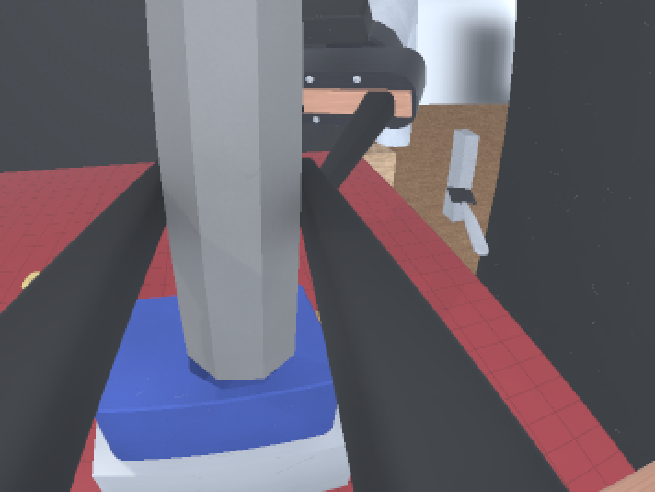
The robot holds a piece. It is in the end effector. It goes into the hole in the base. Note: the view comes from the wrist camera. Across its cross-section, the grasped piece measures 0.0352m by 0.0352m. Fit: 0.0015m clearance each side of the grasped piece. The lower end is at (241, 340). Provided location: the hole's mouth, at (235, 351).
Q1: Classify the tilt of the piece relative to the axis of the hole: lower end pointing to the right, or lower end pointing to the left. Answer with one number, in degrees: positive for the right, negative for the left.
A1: 0
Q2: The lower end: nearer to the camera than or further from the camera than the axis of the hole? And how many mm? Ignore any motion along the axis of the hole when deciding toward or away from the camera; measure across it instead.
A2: nearer, 15.8 mm
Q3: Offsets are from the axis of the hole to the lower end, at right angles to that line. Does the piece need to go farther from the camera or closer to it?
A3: Farther from the camera, by 15.8 mm.
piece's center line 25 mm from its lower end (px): (237, 283)
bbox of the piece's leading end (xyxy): [188, 306, 294, 379]
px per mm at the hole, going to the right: 2.5
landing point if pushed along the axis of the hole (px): (243, 380)
